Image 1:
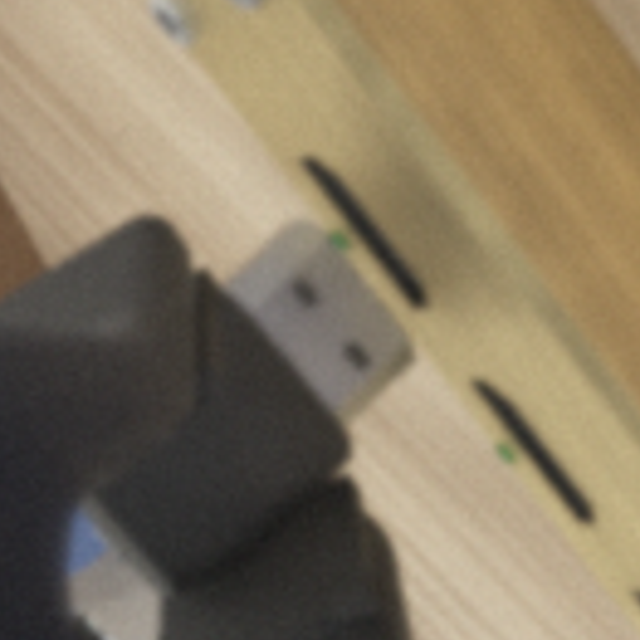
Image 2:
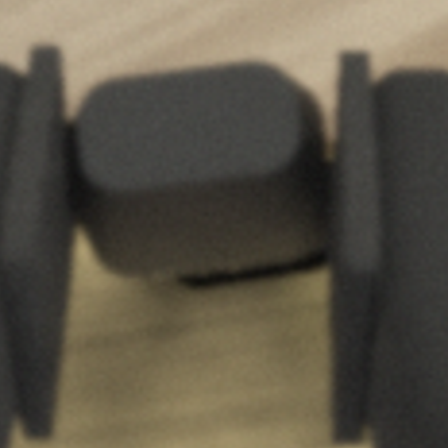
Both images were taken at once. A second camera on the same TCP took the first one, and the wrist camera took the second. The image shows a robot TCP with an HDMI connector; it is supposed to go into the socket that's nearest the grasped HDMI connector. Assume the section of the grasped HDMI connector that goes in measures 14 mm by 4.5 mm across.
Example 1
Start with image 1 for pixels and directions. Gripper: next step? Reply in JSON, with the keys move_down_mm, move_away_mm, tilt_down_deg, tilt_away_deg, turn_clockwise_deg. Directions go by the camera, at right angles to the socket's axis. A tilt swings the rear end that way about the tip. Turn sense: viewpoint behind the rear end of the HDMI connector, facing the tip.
{"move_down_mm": -2.6, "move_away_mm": -0.6, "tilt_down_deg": -2, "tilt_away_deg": 0, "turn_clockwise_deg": -2}
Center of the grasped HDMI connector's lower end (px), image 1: (360, 287)
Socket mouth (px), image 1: (368, 233)
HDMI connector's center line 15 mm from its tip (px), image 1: (218, 423)
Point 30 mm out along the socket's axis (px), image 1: (69, 496)
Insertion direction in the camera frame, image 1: [0.73, -0.65, 0.23]
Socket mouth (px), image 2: (252, 249)
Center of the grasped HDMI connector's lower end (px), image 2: (216, 242)
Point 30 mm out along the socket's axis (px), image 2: (246, 113)
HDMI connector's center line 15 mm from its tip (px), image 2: (201, 181)
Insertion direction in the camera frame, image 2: [0.04, 0.28, 0.96]
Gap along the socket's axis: 3 mm
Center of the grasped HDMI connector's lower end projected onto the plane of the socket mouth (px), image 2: (218, 253)
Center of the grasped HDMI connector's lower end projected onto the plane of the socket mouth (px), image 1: (389, 261)
